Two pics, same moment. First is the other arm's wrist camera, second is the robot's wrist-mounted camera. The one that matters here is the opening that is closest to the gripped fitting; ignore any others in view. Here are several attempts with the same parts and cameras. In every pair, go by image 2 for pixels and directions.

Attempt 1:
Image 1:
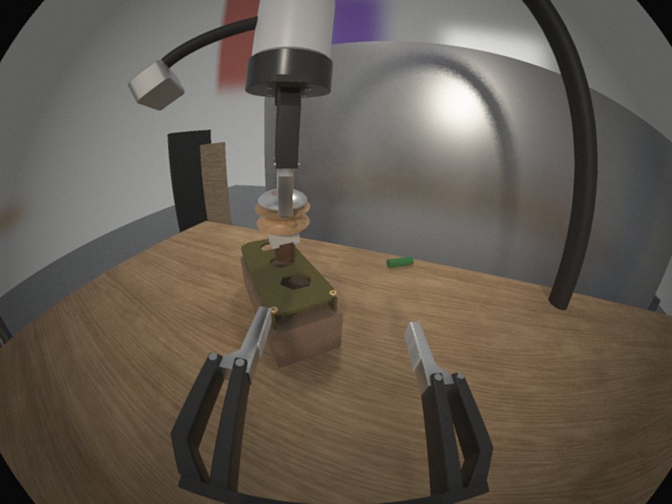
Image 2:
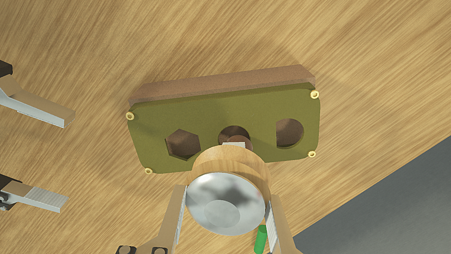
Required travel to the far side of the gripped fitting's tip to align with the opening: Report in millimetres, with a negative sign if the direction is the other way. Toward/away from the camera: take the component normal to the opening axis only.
-5
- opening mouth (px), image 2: [234, 140]
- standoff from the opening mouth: 4 mm

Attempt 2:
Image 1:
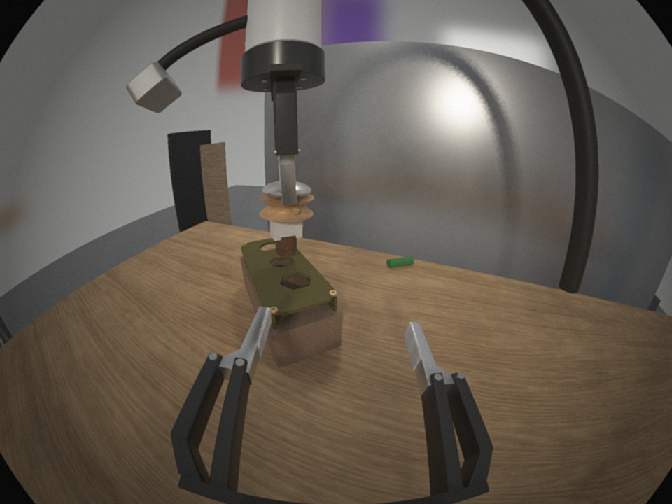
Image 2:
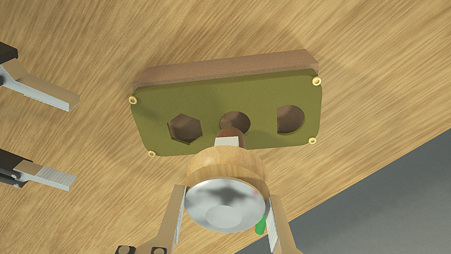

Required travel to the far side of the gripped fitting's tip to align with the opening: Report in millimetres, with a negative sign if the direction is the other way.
-5
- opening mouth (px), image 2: [235, 125]
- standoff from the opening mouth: 12 mm

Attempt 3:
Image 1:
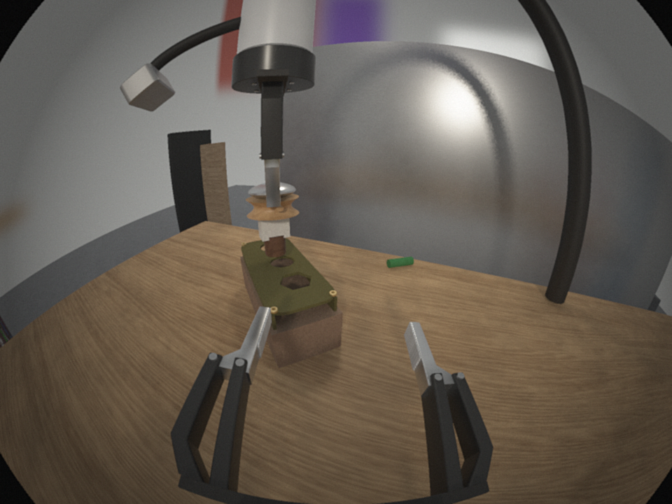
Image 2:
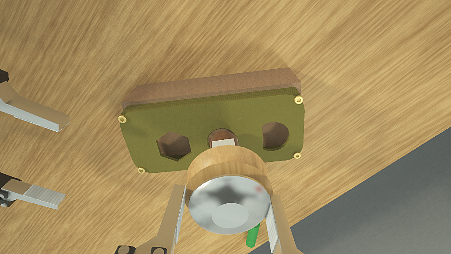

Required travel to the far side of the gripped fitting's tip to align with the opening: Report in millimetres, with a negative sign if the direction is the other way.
+6
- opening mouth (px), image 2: [222, 142]
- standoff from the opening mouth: 10 mm

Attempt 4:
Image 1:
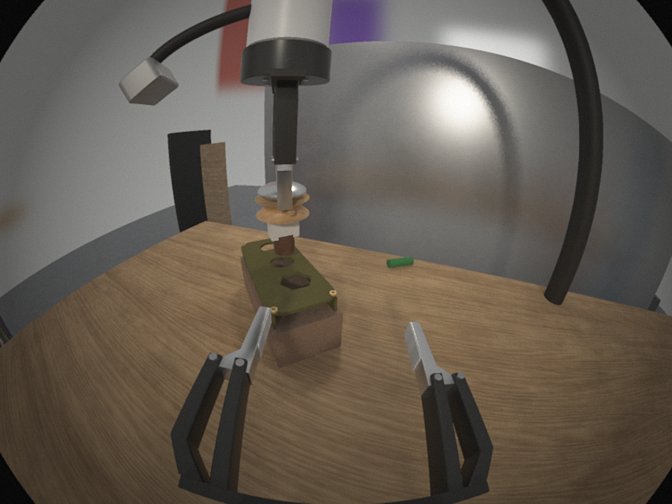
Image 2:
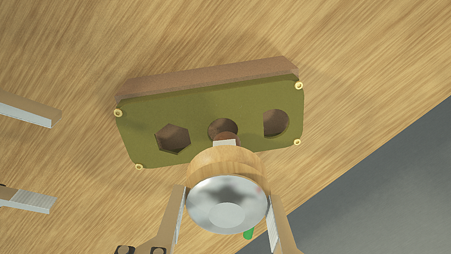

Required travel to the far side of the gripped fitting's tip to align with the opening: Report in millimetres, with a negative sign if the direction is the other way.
-4
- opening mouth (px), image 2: [223, 132]
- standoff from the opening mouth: 12 mm
